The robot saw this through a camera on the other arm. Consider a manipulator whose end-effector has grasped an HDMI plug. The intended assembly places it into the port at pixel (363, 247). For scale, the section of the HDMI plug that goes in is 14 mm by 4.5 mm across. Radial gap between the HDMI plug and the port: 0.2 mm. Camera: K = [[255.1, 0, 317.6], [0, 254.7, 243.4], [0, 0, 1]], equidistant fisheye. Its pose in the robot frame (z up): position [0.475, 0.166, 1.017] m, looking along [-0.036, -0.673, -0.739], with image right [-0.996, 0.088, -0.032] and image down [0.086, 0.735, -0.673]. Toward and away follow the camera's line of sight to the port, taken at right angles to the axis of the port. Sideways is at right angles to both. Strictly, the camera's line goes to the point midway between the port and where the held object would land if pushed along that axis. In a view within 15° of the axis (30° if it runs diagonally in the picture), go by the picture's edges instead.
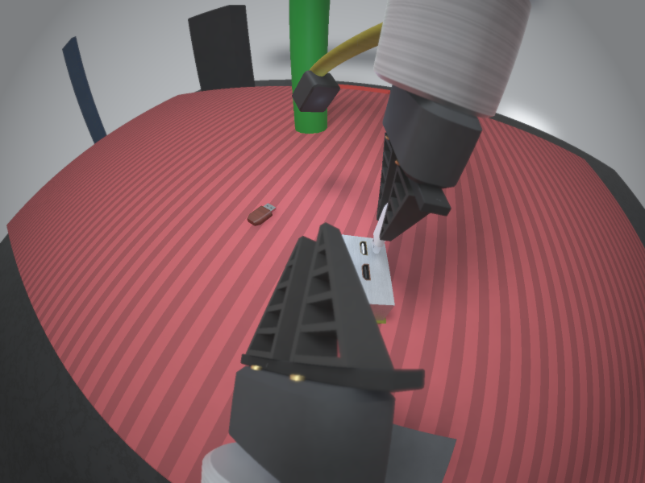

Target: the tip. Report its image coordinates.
(374, 247)

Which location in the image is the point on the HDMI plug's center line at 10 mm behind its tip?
(378, 239)

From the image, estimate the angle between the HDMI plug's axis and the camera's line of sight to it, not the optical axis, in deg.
46°

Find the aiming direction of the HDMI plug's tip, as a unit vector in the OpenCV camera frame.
[-0.13, 0.66, 0.74]

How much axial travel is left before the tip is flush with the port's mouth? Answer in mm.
3.9 mm

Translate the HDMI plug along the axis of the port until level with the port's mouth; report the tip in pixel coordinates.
(373, 250)

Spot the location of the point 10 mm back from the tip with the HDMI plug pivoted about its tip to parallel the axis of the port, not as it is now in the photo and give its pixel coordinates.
(378, 239)

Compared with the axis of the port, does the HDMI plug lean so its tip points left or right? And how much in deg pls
Left, 1°

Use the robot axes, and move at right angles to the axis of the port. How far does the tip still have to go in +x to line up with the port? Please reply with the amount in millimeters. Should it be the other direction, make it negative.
8.2

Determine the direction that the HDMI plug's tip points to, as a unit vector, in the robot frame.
[0.16, -0.02, -0.99]

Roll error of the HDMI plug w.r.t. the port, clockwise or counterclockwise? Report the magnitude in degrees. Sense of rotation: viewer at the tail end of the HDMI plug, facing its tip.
Clockwise, 1°

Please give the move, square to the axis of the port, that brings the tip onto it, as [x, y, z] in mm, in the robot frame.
[8.2, -2.4, 1.3]

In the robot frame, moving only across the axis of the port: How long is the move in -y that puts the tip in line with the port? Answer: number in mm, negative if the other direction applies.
2.4

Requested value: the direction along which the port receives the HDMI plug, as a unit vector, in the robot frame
[0.15, -0.02, -0.99]
